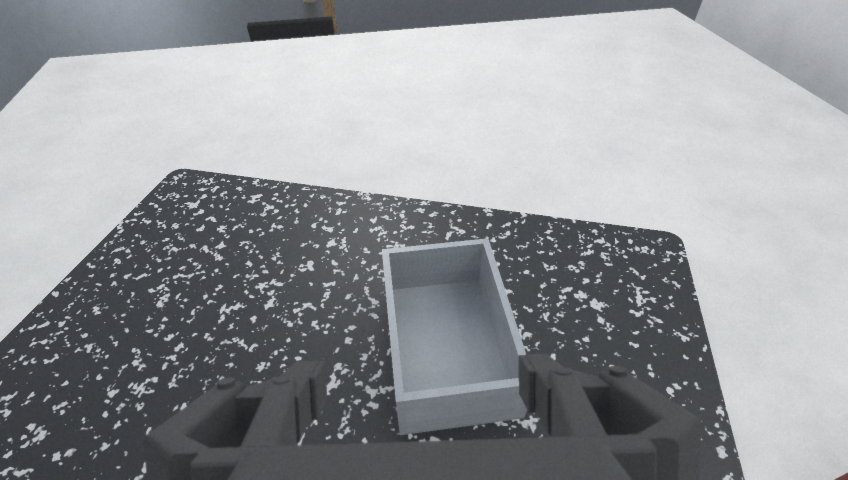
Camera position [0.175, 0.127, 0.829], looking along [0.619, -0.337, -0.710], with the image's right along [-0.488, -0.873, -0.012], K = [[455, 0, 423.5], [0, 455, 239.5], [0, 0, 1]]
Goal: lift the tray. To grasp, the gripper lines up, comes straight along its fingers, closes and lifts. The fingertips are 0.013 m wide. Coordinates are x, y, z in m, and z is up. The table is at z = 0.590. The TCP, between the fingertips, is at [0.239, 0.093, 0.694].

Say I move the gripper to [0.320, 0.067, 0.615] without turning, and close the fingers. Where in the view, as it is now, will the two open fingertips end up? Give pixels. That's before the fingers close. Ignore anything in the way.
[341, 312] and [449, 309]

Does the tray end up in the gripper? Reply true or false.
true
